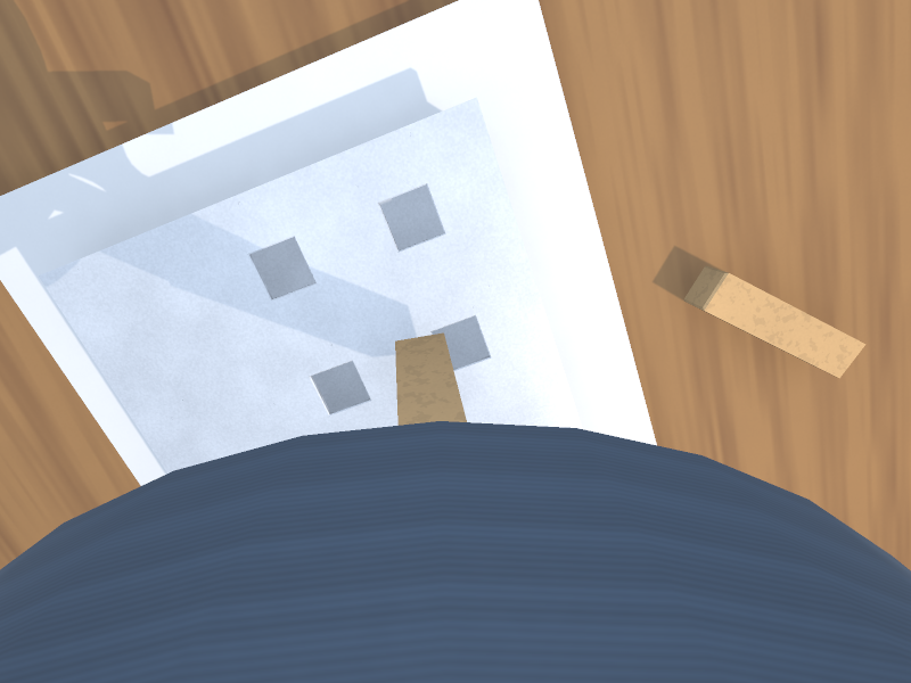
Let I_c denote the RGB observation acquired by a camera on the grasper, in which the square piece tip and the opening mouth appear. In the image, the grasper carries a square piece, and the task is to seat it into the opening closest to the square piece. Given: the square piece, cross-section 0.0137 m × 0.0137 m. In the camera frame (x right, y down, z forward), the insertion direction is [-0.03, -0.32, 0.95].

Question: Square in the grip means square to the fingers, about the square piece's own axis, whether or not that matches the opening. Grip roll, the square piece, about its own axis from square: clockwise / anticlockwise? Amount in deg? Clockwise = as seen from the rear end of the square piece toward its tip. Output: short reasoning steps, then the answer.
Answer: Across its tip, its midline runs from (401, 361) to (444, 353)
Square in the fingers, that would run from (401, 358) to (444, 356)
So it's rolled about 7° anticlockwise
=> Anticlockwise, 7°
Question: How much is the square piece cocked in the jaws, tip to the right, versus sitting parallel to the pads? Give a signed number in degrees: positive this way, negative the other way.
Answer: -5
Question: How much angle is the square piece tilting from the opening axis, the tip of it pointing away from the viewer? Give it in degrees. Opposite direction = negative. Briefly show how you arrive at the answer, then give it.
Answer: Tip at (423, 357)
30 mm back along its center line: (432, 417)
If it were straight, that would be at (420, 403)
The difference has a component of 15.0 px away from the viewer
At about 3.99 px/mm, that's 15.0 / 3.99 = 3.8 mm
Its rear end leans asin(3.8 / 30) = 7° that way, so its tip points toward the viewer
=> -7
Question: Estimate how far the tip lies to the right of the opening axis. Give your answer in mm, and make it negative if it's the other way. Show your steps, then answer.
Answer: Tip at (423, 357), opening at (461, 344)
Gap along the axis ≈ 9.3 mm
Pushed straight in, it lands at (423, 346)
Its miss has a component of 37.3 px to the left
Scale that way ≈ 3.31 px/mm
Offset = 37.3 / 3.31 = 11.3 mm
=> -11.3
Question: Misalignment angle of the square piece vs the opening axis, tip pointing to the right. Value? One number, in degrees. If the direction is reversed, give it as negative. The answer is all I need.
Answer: -4
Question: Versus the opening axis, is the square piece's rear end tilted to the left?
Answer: No
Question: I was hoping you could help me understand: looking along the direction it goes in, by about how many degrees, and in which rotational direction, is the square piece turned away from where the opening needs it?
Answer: 12° clockwise
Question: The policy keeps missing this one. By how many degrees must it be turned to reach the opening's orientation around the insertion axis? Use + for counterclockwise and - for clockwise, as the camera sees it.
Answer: 12°
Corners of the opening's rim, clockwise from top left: (431, 332), (475, 316), (490, 357), (447, 372)
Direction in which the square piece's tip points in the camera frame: [-0.11, -0.43, 0.90]
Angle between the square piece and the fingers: 9°
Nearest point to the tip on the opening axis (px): (462, 355)
